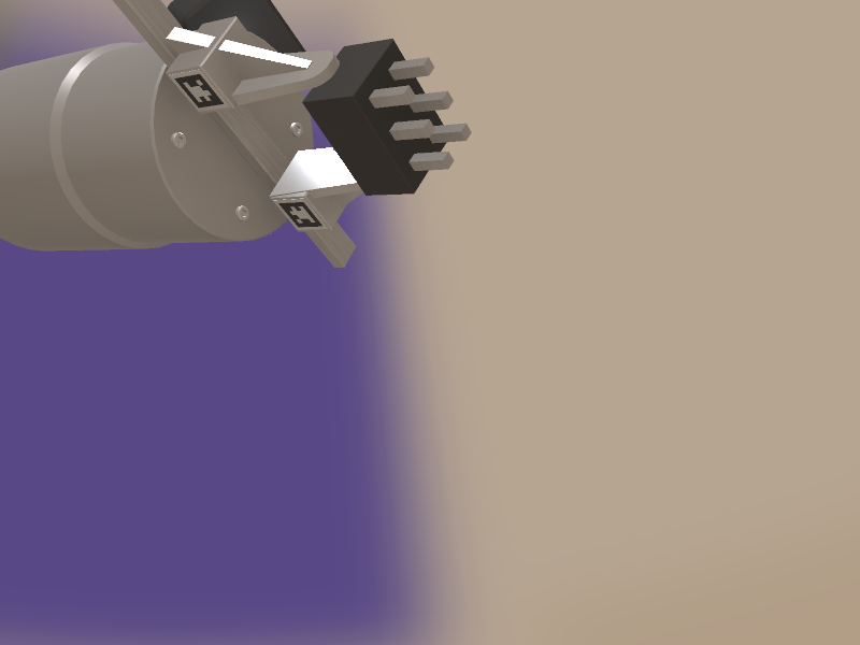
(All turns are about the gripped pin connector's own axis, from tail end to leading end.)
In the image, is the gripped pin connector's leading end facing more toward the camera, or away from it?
toward
